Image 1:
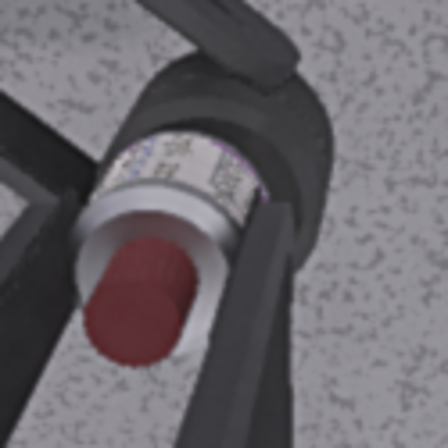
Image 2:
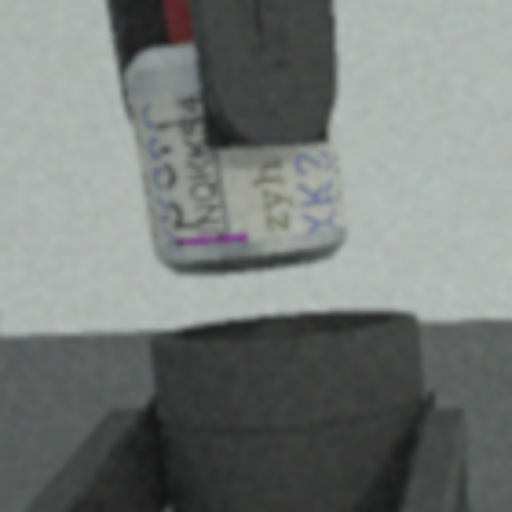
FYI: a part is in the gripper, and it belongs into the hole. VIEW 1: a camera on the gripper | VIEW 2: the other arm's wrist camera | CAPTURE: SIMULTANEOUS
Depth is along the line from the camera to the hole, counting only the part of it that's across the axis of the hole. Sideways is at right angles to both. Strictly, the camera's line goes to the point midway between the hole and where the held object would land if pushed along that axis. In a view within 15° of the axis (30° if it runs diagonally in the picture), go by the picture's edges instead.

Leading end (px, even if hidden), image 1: (188, 204)
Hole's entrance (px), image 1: (209, 205)
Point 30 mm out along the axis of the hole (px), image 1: (171, 305)
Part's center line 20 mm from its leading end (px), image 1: (160, 265)
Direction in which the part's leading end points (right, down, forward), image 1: [0.00, -0.41, 0.91]
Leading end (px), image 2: (255, 265)
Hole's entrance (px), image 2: (285, 326)
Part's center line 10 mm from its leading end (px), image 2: (242, 176)
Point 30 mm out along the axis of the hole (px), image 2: (256, 61)
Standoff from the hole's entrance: 0.007 m
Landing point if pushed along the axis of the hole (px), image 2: (262, 330)
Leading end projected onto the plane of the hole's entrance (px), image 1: (197, 182)
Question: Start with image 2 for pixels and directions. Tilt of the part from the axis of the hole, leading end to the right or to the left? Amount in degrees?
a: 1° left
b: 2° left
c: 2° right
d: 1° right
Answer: c
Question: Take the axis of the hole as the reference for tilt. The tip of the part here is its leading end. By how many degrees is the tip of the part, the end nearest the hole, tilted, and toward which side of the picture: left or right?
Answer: 2° to the right
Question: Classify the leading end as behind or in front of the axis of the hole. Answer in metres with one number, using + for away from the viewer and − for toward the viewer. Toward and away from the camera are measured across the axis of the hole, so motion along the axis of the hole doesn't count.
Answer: -0.002
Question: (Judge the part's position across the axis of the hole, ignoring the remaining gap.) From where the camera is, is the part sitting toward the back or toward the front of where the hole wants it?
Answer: front
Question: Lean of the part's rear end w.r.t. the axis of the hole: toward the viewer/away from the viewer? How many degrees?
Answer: Toward, 1°
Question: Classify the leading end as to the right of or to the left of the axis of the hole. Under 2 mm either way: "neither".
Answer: Left
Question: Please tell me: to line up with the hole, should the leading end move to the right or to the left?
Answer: Right
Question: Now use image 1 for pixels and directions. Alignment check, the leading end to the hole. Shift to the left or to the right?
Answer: Right
